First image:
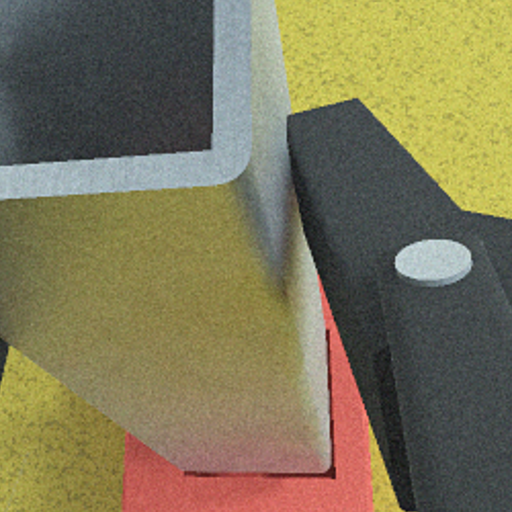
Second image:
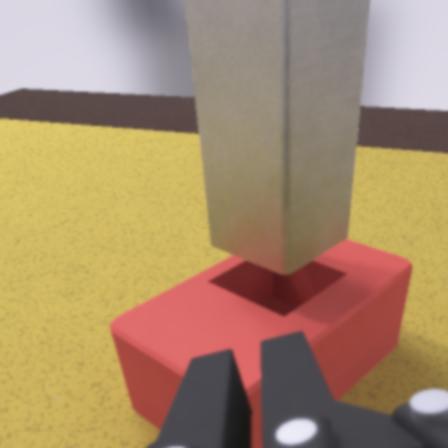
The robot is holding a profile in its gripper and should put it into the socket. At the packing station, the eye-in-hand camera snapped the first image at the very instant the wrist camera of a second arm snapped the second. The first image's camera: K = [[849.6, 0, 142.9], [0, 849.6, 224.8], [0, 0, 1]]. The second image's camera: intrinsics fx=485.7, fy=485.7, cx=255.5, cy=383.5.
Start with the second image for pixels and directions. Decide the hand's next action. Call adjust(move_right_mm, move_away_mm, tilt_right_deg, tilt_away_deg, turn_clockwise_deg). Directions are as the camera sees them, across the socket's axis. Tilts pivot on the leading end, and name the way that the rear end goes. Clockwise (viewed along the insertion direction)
adjust(-0.6, -0.9, 0, 0, 0)

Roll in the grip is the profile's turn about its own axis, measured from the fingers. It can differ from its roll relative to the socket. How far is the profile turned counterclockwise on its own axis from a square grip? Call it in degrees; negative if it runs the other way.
-12

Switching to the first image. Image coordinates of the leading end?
(250, 393)

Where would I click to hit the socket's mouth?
(257, 401)

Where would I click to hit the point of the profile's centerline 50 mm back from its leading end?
(208, 316)

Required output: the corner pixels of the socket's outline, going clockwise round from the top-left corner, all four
(186, 332), (329, 328), (335, 478), (183, 476)

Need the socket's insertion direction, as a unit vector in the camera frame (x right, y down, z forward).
[0.24, 0.40, 0.89]

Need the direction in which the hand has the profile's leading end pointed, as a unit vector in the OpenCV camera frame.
[0.24, 0.40, 0.89]

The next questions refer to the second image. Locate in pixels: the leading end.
(279, 240)

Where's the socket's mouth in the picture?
(277, 277)

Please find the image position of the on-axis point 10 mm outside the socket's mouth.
(277, 247)

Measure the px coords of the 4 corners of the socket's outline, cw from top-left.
(206, 281), (272, 245), (348, 273), (284, 317)

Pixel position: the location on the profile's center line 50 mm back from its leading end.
(278, 32)

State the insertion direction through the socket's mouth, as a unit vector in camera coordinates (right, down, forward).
[0.03, 0.75, 0.67]

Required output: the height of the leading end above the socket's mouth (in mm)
11.7 mm

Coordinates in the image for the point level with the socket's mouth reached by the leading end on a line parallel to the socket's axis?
(279, 276)

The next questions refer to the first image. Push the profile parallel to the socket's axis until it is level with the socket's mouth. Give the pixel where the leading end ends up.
(257, 406)
